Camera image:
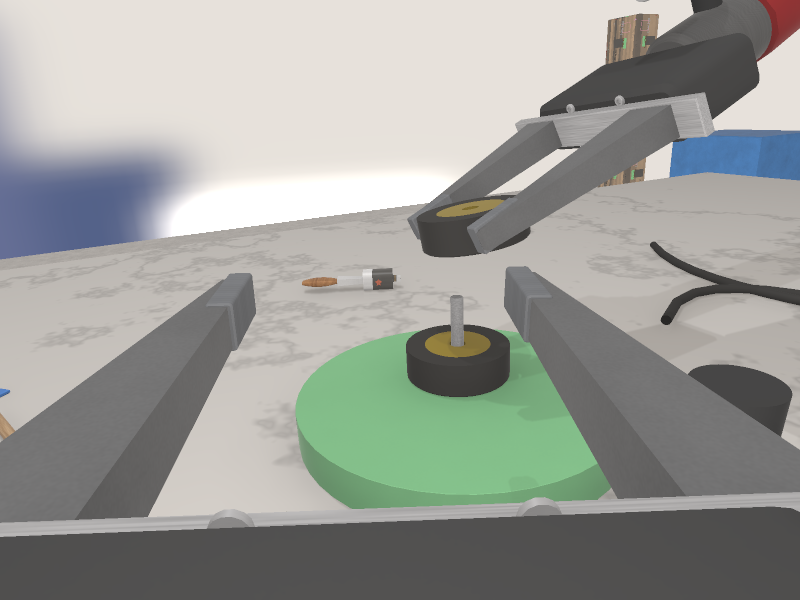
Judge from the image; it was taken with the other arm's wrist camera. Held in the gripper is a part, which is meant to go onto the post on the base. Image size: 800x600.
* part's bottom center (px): (476, 241)
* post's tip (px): (456, 296)
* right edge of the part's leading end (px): (530, 232)
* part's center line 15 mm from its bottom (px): (470, 210)
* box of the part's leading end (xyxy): [423, 227, 530, 257]
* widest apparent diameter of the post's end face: 11 px
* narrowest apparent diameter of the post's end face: 4 px
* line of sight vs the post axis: 71°
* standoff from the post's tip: 25.6 mm
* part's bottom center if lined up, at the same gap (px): (455, 244)
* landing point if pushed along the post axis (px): (476, 292)

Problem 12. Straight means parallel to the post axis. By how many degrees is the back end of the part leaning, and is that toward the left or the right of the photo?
9°, toward the left.

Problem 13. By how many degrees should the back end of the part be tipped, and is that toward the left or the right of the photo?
9°, toward the right.

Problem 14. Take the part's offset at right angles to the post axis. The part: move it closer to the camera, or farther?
Closer

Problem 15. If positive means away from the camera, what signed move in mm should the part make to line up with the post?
-5.6 mm

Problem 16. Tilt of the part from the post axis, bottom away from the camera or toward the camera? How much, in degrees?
toward, 1°
